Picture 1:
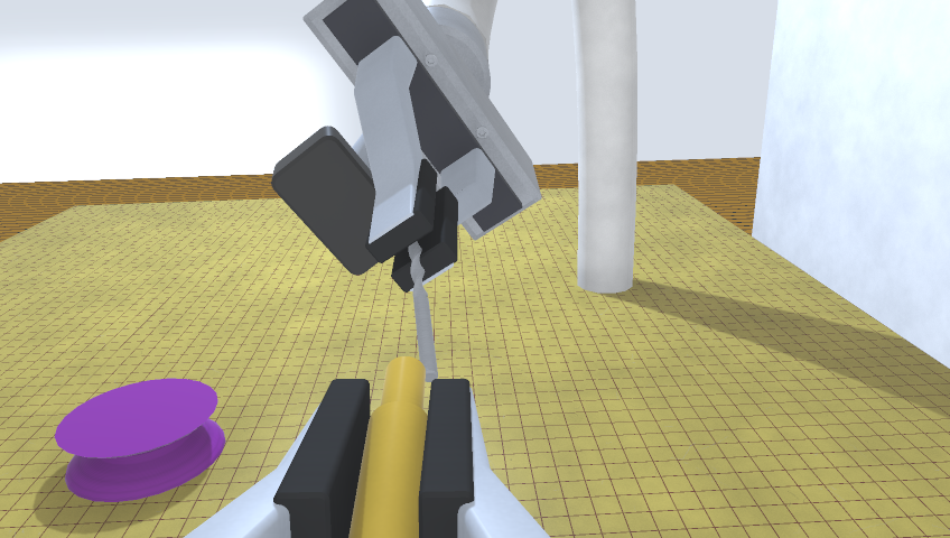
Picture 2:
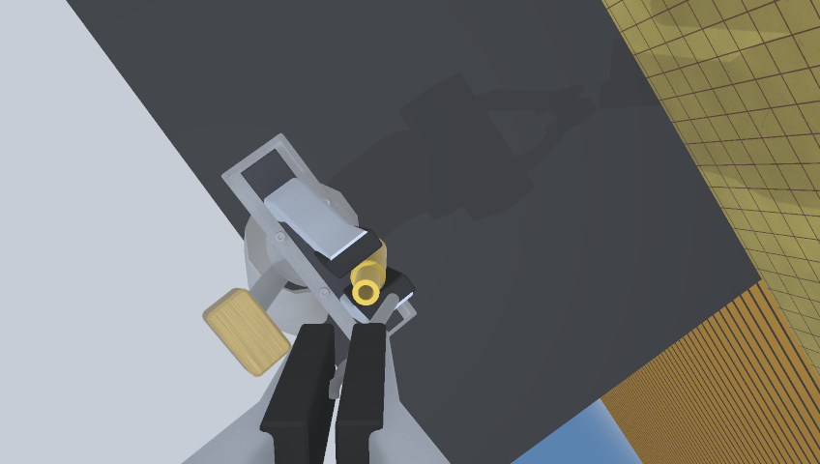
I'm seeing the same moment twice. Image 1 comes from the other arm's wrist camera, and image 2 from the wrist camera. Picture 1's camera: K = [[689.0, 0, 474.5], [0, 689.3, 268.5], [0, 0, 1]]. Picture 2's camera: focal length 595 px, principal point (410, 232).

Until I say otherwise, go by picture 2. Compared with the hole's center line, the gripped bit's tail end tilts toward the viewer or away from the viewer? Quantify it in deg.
1° away
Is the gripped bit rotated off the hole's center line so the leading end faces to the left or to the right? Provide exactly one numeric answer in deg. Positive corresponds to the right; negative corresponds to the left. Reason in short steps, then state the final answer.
Leading end at (393, 299)
50 mm back along its center line: (333, 388)
If it were straight, that would be at (392, 389)
The difference has a component of 59.0 px to the left
At about 5.57 px/mm, that's 59.0 / 5.57 = 10.6 mm
Its tail end leans asin(10.6 / 50) = 12° that way, so its leading end points to the right
Final answer: 12
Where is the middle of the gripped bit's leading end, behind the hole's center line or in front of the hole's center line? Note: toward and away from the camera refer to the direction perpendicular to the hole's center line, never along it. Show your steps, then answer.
Picture 2: leading end at (393, 299), hole at (365, 292)
Picture 1: leading end at (429, 377), hole at (405, 372)
Let g be the gap along the axis, d the offset away from picture 2's camera, and s the offset to the right in picture 2
s ≈ 7.4 mm
In picture 2 it looks 0.7 mm out along the axis: 0.32 g + 0.95 d - 0.07 s = 0.7
In picture 1 it looks -0.6 mm out along the axis: 0.6 g + 0.59 d - 0.54 s = -0.6
Solving: g = 6.6 mm, d = -0.9 mm
Final answer: In front
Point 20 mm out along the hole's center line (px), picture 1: (412, 314)
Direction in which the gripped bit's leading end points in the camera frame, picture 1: [0.14, 0.62, -0.77]
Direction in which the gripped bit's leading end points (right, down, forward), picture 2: [0.19, -0.22, 0.96]
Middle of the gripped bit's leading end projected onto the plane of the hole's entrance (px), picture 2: (393, 291)
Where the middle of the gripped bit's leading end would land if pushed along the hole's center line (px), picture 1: (428, 398)
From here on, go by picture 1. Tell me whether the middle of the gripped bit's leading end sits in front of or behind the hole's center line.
Behind
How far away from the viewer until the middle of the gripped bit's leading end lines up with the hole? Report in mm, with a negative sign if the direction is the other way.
-5.8
